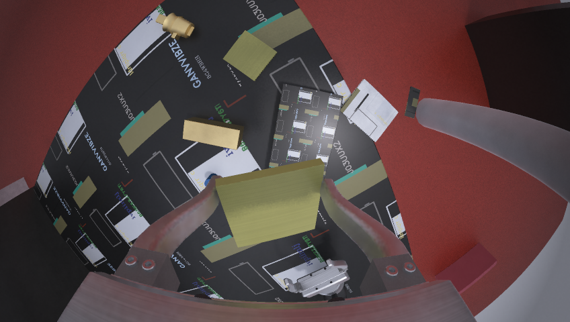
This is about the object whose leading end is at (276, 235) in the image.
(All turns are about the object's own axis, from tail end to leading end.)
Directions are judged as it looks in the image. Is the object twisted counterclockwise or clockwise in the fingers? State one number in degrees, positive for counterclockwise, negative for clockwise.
15
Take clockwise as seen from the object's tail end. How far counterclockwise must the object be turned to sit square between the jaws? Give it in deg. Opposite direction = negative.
-15
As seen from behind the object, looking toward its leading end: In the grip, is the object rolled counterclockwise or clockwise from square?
counterclockwise
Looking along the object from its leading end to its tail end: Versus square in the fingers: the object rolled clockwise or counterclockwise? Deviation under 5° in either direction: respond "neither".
clockwise
